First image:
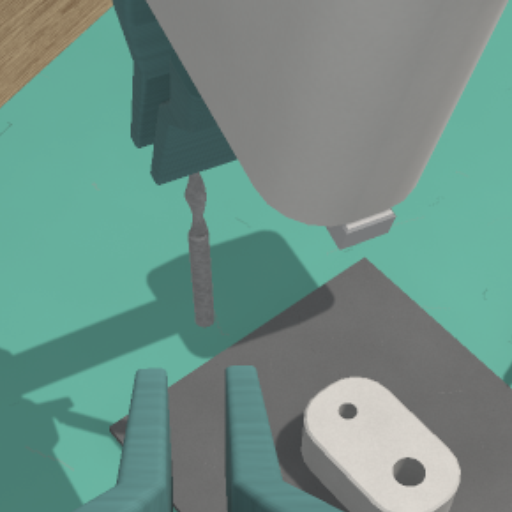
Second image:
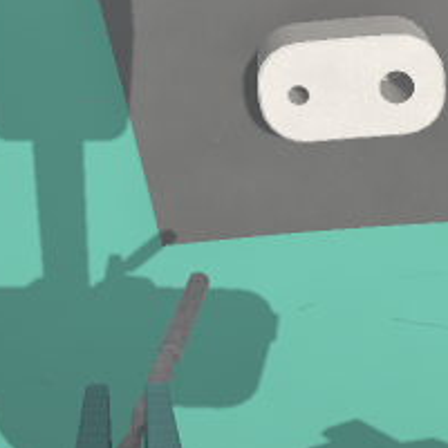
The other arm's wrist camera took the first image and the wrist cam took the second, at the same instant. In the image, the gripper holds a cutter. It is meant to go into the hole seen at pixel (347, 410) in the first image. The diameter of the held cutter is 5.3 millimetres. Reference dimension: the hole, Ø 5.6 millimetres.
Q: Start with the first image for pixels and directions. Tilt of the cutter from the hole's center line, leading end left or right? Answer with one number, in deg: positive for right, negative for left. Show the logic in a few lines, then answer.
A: Leading end at (205, 321)
30 mm back along its center line: (198, 238)
If it were straight, that would be at (201, 250)
The difference has a component of 3.6 px left
At about 3.98 px/mm, that's 3.6 / 3.98 = 0.9 mm
Its rear end leans asin(0.9 / 30) = 2° that way, so its leading end points right
Answer: 2
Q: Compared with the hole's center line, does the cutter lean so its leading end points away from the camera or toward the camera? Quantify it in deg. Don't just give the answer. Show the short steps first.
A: If it were straight, the cutter would be seen about 36° from end-on
It's seen about 44° from end-on
Its rear end leans 44 - 36 = 8° away from the camera, so its leading end points toward the camera
Answer: toward, 8°
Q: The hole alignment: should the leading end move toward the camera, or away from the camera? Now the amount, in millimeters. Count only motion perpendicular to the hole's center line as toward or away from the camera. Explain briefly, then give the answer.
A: The first image: leading end at (205, 321), hole at (347, 410)
The second image: leading end at (199, 279), hole at (298, 95)
Let g be the gap along the axis, d the offset away from the first image's camera, and s the offset to the right in the first image
s ≈ -42.0 mm
In the first image it looks 18.3 mm out along the axis: 0.52 g + 0.85 d + 0.11 s = 18.3
In the second image it looks 43.5 mm out along the axis: 0.37 g - 0.6 d - 0.71 s = 43.5
Solving: g = 40.5 mm, d = 2.2 mm
Answer: toward, 2.2 mm
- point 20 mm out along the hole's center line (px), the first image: (353, 374)
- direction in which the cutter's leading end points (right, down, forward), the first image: [0.08, 0.62, 0.78]
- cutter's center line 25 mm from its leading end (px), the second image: (176, 337)
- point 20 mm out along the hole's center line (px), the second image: (301, 125)
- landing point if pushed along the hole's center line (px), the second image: (209, 201)
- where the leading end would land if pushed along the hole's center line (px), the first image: (209, 398)
